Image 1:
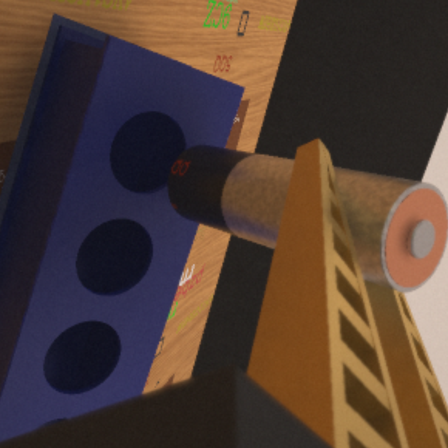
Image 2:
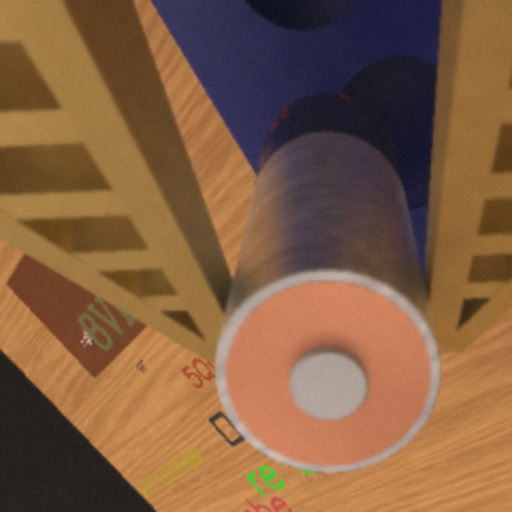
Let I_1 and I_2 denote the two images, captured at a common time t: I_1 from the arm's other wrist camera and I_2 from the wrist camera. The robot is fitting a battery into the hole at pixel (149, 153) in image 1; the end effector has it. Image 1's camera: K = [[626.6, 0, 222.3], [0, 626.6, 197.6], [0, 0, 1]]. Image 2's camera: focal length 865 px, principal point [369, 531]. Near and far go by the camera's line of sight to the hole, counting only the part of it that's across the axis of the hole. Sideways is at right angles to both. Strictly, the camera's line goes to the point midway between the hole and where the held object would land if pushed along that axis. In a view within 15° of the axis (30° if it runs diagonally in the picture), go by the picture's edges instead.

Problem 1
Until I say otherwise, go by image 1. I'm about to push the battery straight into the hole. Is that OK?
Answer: Not yet. Swing the battery's rear end 8.0° down in the image, pivoting on its tip. Shift the battery 0.8 mm up in the image and 11.9 mm closer to the camera. Then guide it straight in.
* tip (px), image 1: [199, 182]
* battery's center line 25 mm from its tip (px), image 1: [259, 198]
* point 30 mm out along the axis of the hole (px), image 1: [206, 182]
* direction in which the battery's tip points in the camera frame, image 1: [-0.61, -0.17, 0.77]
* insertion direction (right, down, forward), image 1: [-0.54, -0.29, 0.79]
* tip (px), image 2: [329, 165]
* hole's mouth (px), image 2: [400, 136]
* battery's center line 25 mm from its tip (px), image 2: [329, 219]
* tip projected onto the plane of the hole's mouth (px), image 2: [331, 157]
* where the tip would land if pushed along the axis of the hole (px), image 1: [180, 172]
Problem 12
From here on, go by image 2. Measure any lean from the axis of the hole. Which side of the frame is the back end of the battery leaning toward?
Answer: Right
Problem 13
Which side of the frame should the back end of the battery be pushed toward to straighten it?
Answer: Left
